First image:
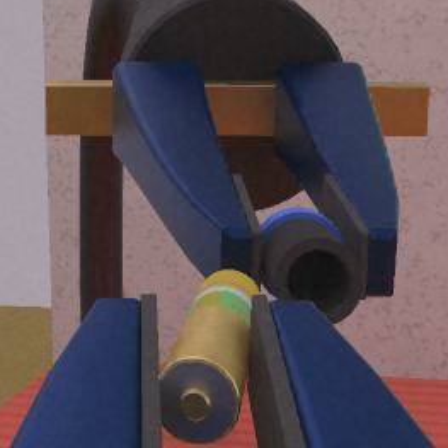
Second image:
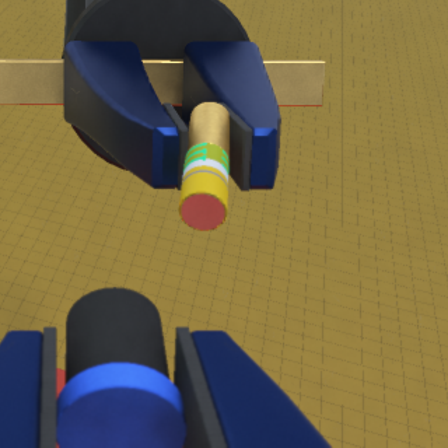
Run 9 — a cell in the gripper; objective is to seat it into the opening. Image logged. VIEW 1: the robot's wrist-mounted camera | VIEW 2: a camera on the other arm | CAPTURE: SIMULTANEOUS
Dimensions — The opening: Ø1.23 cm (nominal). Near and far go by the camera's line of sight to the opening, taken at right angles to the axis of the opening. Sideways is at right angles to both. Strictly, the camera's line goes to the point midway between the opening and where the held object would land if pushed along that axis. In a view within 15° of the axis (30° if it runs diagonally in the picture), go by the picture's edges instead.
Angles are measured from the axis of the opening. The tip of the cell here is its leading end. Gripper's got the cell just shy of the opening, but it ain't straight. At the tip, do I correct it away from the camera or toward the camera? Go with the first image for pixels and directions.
Toward
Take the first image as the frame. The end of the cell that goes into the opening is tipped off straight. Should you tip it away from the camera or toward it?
toward
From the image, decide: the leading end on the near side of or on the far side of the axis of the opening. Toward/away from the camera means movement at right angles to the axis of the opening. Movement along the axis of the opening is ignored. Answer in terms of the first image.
near side
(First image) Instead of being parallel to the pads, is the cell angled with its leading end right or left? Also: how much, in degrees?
right, 11 degrees
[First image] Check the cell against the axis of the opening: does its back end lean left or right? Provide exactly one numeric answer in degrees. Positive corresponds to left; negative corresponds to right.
9
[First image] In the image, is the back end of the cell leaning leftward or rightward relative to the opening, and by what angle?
Leftward, 9°
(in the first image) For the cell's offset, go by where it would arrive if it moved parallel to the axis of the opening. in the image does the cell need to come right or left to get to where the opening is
right
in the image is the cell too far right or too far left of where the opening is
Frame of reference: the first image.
too far left
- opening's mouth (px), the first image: (318, 282)
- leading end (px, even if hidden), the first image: (230, 300)
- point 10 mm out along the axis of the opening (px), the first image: (329, 296)
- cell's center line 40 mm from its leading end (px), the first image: (200, 389)
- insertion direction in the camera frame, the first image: [0.01, 0.02, 1.00]
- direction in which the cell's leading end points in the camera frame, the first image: [0.21, 0.03, 0.98]
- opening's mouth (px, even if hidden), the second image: (113, 324)
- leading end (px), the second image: (202, 212)
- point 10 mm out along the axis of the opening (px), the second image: (110, 288)
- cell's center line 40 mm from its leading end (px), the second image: (209, 125)
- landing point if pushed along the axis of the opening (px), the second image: (228, 306)
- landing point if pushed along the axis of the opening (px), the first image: (214, 257)
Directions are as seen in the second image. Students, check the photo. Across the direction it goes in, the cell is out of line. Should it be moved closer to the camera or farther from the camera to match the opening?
Farther
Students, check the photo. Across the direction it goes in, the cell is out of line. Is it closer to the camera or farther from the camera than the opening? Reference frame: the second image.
Closer
